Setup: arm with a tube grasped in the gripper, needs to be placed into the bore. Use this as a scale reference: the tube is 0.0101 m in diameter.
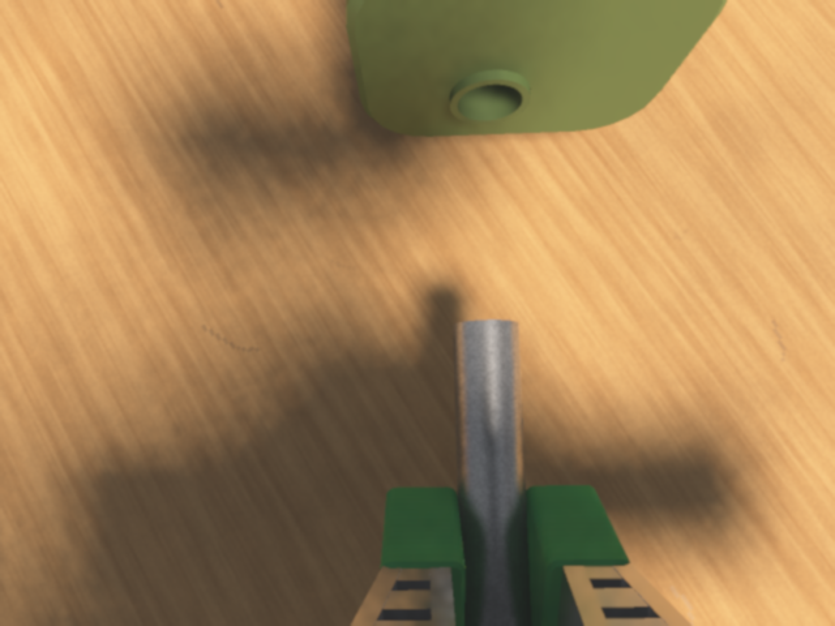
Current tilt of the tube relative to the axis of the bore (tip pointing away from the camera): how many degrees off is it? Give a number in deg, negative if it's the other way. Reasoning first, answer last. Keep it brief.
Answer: If it were straight, the tube would be seen about 82° from end-on
It's seen about 83° from end-on
Its rear end leans 83 - 82 = 1° further from the camera, so its tip points nearer to the camera
Final answer: -1
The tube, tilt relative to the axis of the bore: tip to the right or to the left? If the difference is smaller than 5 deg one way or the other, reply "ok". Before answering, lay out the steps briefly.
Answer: Tip at (485, 324)
30 mm back along its center line: (492, 526)
If it were straight, that would be at (495, 526)
The difference has a component of 3.5 px to the left
At about 6.88 px/mm, that's 3.5 / 6.88 = 0.5 mm
Its rear end leans asin(0.5 / 30) = 1° that way, so its tip points to the right
Final answer: ok
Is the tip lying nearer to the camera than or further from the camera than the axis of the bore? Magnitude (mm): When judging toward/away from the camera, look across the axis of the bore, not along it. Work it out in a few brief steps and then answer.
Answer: Tip at (485, 324), bore at (489, 103)
Gap along the axis ≈ 37.9 mm
Pushed straight in, it lands at (474, 97)
Its miss has a component of 7.7 px nearer to the camera
Scale that way ≈ 3.33 px/mm
Offset = 7.7 / 3.33 = 2.3 mm
Final answer: Nearer, 2.3 mm
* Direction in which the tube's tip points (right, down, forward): [-0.02, -0.99, 0.13]
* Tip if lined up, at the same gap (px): (502, 325)
